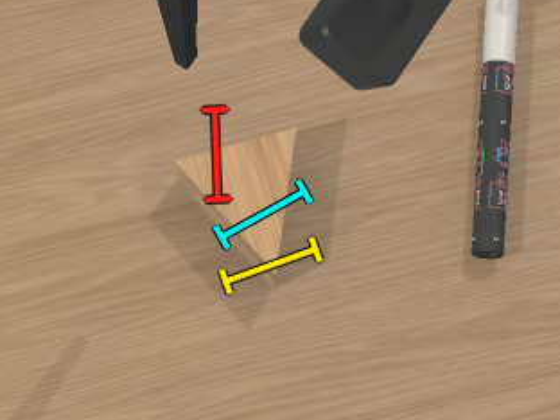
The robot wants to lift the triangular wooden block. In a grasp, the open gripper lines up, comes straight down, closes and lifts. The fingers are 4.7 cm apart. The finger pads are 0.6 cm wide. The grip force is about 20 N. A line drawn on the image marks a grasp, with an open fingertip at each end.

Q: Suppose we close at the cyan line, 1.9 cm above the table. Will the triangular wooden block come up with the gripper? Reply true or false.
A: true
